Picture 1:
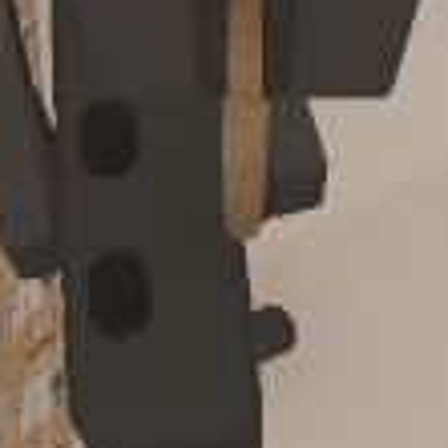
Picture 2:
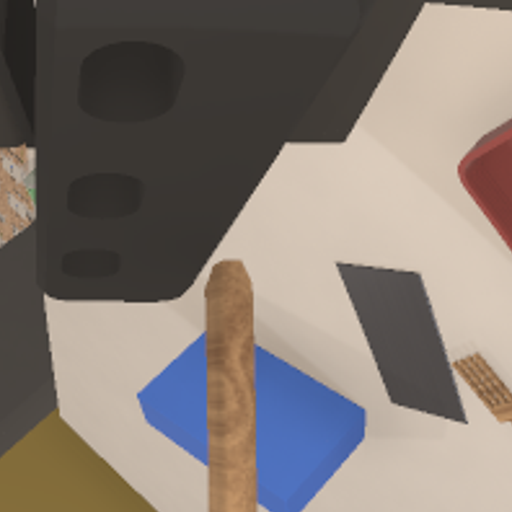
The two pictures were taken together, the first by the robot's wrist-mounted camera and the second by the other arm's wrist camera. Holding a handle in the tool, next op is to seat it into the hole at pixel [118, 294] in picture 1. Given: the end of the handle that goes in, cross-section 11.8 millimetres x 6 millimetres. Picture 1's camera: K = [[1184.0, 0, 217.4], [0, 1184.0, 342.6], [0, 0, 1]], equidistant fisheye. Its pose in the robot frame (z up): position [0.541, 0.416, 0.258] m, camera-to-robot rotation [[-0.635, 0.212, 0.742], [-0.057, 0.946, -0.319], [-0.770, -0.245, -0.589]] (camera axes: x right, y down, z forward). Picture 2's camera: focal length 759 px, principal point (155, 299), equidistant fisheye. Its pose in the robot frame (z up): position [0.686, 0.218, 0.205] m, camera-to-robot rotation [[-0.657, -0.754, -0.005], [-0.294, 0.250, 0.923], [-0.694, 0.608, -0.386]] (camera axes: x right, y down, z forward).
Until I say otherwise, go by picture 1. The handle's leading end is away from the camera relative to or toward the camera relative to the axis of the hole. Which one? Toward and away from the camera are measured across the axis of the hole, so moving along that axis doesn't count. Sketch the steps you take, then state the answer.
Picture 1: leading end at (243, 214), hole at (118, 294)
Picture 2: leading end at (227, 263), hole at (91, 264)
Let g be the gap along the axis, d the offset away from picture 1's camera, and s the offset to the right in picture 1
s ≈ 23.1 mm
In picture 1 it looks 6.4 mm out along the axis: 0.39 g + 0.91 d - 0.14 s = 6.4
In picture 2 it looks -0.2 mm out along the axis: 0.95 g - 0.31 d = -0.2
Solving: g = 2.8 mm, d = 9.4 mm
Answer: Away
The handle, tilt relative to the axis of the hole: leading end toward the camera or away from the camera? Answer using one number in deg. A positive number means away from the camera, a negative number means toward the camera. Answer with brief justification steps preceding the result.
Leading end at (243, 214)
50 mm back along its center line: (244, 99)
If it were straight, that would be at (234, 49)
The difference has a component of 48.7 px toward the camera
At about 6.44 px/mm, that's 48.7 / 6.44 = 7.6 mm
Its tail end leans asin(7.6 / 50) = 9° that way, so its leading end points away from the camera
Answer: 9
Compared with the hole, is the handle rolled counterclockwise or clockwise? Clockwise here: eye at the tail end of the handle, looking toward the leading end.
Clockwise
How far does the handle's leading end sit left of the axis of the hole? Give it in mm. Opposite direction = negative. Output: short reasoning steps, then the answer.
Leading end at (243, 214), hole at (118, 294)
Gap along the axis ≈ 2.9 mm
Pushed straight in, it lands at (244, 221)
Its miss has a component of 136.2 px right
Scale that way ≈ 5.89 px/mm
Offset = 136.2 / 5.89 = 23.1 mm
Answer: -23.1
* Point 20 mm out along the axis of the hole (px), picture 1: (103, 245)
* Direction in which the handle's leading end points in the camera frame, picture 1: [0.02, 0.19, 0.98]
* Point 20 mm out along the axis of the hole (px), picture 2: (92, 374)
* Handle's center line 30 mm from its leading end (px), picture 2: (231, 440)
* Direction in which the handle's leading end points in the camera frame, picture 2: [-0.02, -0.99, 0.12]
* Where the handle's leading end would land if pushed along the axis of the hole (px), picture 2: (226, 246)
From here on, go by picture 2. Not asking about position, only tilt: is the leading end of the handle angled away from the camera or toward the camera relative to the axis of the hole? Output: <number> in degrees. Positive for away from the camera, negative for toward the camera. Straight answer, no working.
-9
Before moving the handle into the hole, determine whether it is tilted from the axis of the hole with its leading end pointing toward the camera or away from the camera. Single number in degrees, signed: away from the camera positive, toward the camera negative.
-9
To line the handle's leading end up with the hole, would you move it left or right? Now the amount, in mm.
Left, 23.8 mm
